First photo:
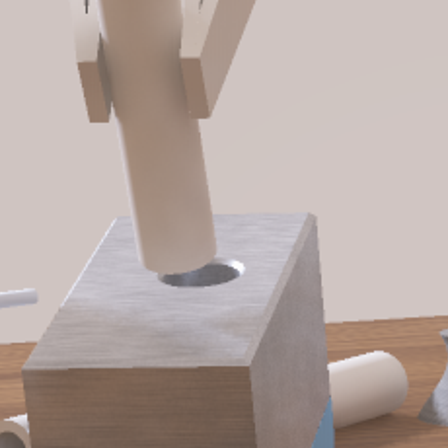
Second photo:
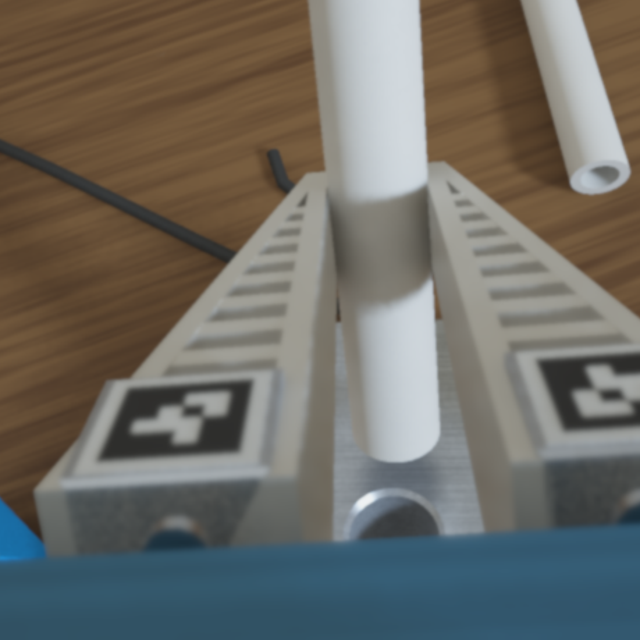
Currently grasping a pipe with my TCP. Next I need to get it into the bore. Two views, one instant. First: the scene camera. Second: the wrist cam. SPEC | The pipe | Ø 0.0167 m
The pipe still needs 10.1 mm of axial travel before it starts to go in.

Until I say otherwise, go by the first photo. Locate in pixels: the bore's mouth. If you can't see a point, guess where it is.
(200, 272)
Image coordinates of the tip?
(177, 252)
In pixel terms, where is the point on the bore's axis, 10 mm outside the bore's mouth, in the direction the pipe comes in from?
(196, 228)
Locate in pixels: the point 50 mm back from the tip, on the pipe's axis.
(144, 42)
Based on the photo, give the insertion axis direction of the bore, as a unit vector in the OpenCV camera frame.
[0.05, 0.91, 0.41]
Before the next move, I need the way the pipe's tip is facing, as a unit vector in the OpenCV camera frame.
[0.07, 0.79, 0.60]
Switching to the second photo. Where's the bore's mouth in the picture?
(394, 534)
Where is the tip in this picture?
(395, 429)
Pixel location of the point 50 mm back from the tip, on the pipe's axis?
(378, 205)
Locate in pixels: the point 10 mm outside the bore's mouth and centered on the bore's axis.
(390, 506)
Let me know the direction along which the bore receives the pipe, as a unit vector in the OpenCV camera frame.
[0.12, 0.77, 0.63]
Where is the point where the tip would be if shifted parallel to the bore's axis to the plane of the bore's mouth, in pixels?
(398, 459)
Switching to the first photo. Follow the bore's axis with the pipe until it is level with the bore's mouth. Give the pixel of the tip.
(182, 297)
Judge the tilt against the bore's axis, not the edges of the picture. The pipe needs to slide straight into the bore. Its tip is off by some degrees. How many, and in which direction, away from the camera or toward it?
13 degrees, away from the camera.
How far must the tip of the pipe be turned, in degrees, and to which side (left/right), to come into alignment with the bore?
3 degrees, left
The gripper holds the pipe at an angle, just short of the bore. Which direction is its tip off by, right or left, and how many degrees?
Right, 3 degrees
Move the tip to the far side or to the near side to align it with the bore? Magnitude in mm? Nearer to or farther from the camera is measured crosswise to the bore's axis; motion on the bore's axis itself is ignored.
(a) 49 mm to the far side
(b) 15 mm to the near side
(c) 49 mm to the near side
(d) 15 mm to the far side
d
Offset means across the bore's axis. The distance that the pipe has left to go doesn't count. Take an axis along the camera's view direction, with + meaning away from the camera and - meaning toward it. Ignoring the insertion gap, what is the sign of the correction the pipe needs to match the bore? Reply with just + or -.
+
